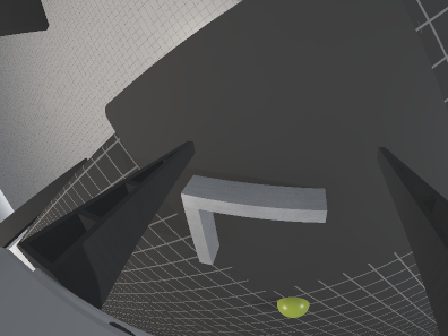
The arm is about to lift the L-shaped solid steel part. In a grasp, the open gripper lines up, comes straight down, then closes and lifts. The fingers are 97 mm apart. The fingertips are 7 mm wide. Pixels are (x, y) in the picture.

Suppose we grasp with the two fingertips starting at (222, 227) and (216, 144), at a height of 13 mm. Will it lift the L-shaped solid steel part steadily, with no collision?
Yes
